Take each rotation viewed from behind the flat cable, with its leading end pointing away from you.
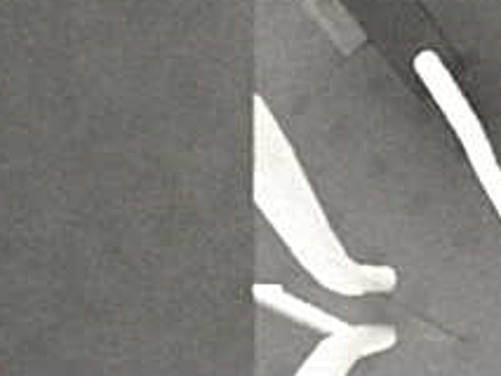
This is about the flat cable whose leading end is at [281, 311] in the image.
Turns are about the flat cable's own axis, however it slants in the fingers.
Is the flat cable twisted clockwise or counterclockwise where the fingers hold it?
Clockwise
